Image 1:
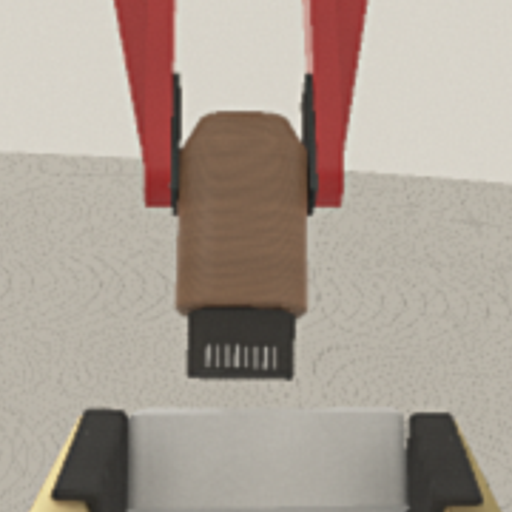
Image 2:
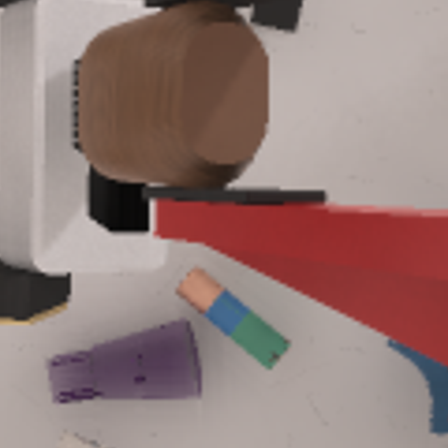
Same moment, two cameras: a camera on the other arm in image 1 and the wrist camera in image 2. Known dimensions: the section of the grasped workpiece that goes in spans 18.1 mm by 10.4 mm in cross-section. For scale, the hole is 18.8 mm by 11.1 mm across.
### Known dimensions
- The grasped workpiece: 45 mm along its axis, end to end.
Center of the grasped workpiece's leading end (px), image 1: (240, 375)
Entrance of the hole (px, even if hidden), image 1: (303, 428)
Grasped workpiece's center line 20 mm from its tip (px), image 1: (242, 260)
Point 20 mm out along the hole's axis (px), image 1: (299, 320)
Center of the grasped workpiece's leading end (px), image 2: (105, 105)
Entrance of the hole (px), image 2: (119, 176)
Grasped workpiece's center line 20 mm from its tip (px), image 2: (150, 100)
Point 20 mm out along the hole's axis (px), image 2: (182, 177)
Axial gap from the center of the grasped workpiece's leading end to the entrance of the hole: 7.7 mm
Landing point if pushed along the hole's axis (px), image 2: (83, 107)
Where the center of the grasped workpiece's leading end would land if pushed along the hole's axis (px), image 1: (241, 419)

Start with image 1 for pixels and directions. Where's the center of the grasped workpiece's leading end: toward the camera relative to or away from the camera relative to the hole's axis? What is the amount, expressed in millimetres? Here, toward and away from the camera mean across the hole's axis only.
7.2 mm toward

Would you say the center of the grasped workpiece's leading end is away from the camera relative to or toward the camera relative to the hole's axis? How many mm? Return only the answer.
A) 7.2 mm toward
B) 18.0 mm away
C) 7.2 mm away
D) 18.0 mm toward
A

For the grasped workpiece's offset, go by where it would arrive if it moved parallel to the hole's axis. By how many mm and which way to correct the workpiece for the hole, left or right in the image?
10.4 mm right

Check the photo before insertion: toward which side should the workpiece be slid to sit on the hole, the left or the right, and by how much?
The right, 10.4 mm

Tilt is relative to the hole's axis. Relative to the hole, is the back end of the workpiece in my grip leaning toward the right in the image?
Yes

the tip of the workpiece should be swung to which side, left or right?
right

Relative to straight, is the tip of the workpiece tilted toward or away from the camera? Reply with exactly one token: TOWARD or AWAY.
AWAY

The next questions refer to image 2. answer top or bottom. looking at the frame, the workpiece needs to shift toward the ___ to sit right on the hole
bottom
